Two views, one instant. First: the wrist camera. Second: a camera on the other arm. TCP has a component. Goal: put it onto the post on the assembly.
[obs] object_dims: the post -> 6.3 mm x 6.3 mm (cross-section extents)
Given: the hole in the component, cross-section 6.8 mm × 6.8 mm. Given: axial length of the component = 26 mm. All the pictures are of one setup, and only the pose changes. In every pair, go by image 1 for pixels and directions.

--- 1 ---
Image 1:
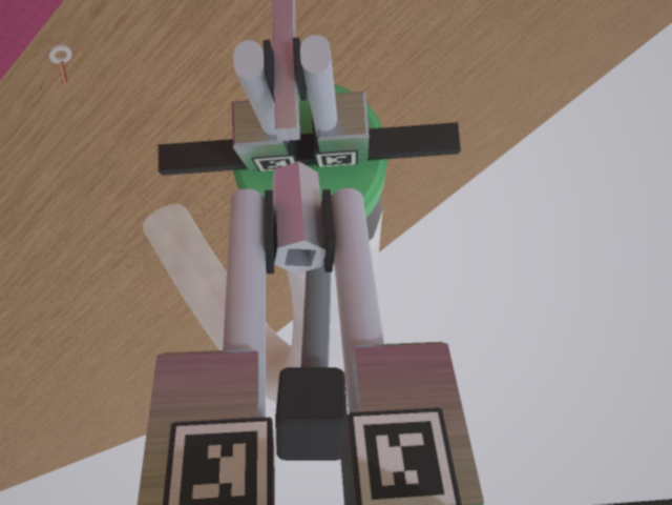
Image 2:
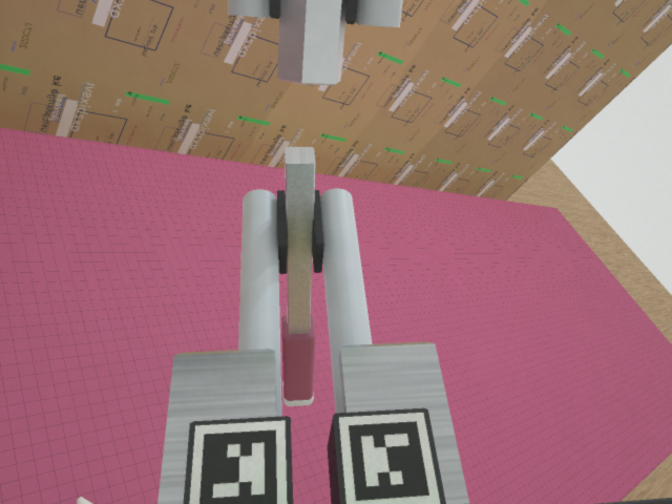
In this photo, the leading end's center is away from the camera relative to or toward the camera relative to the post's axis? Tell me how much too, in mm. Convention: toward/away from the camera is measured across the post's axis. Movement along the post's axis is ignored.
3.3 mm toward
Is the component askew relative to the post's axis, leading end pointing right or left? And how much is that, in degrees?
1° left
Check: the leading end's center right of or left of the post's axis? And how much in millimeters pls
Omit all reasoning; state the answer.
1.5 mm right
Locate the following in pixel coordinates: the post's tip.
(287, 134)

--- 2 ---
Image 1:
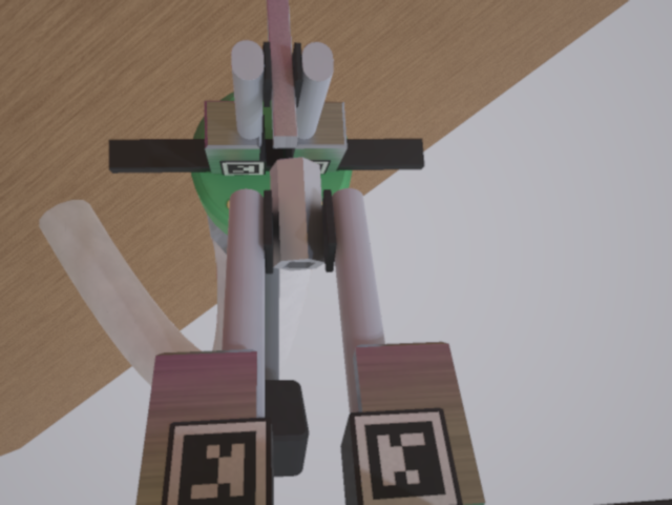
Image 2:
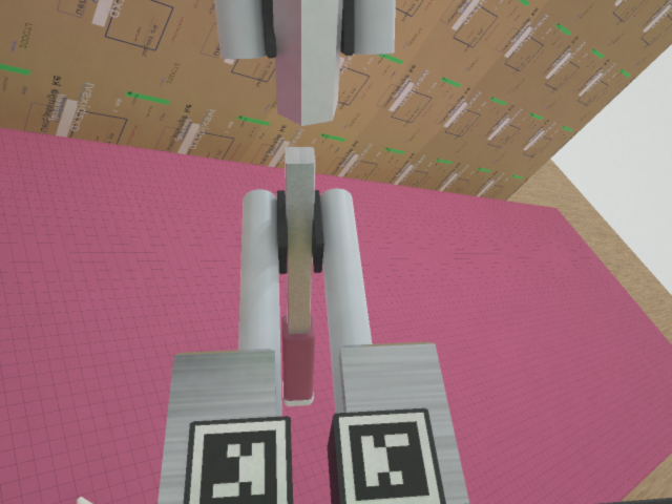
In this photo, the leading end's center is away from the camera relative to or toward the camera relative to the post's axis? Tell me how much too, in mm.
3.0 mm toward
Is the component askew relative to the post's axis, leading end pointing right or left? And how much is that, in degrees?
1° right
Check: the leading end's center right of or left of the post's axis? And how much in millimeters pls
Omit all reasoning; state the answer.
2.0 mm right
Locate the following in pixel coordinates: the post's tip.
(285, 142)
